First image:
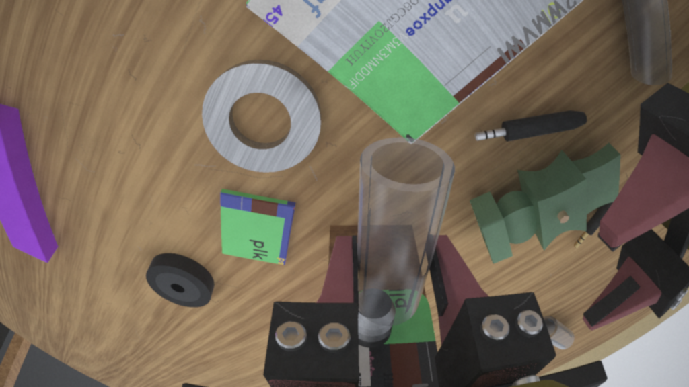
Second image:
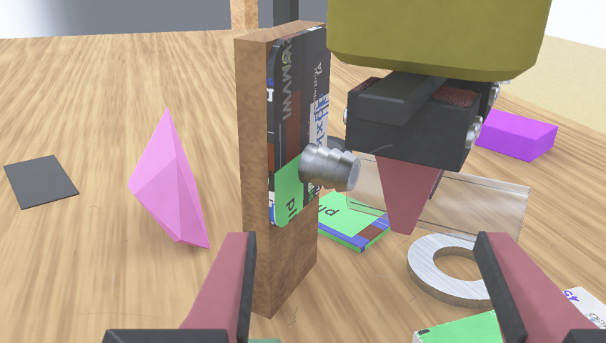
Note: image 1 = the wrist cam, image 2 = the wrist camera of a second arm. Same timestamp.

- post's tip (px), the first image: (373,303)
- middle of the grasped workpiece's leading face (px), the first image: (387,298)
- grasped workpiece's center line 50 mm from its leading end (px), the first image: (405,177)
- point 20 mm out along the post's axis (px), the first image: (377,266)
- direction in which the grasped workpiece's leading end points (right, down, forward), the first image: [0.00, 0.77, 0.63]
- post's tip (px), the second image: (354,174)
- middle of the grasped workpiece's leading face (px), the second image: (357,180)
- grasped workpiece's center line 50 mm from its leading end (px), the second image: (506,216)
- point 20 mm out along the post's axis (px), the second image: (407,187)
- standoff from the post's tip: 2.8 mm
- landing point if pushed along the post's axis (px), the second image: (349,178)
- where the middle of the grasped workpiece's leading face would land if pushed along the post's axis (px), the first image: (386,303)
